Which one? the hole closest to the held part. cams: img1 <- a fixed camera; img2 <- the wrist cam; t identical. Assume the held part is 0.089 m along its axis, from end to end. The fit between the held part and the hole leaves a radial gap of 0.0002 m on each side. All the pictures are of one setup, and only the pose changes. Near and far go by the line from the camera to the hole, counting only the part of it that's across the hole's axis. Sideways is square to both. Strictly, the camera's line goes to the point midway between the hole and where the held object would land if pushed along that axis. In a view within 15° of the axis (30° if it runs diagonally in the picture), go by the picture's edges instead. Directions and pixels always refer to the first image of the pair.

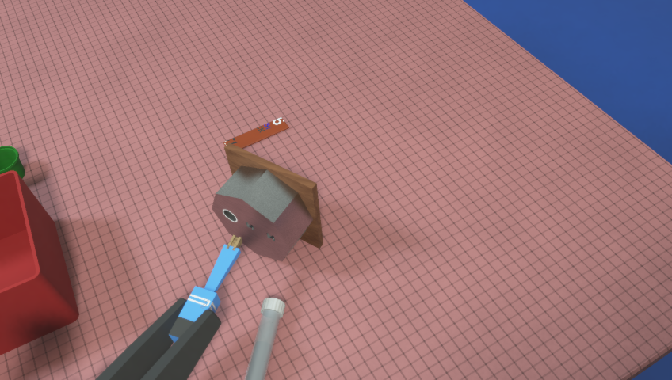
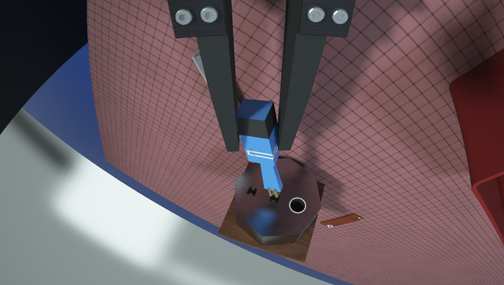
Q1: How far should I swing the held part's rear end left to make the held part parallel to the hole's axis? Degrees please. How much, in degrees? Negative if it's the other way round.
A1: 11
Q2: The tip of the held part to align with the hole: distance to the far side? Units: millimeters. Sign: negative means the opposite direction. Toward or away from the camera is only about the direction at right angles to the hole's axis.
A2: 1.9

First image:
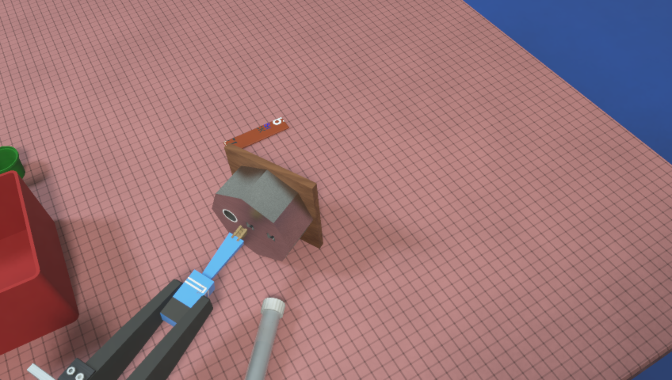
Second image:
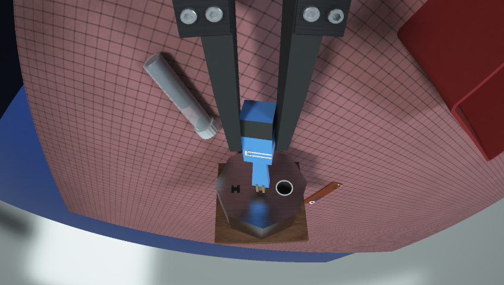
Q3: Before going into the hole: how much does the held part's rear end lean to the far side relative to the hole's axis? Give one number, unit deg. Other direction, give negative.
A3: -1
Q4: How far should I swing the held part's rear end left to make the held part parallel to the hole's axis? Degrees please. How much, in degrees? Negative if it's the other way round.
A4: 2
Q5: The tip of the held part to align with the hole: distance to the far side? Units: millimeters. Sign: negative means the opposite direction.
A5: 2.8
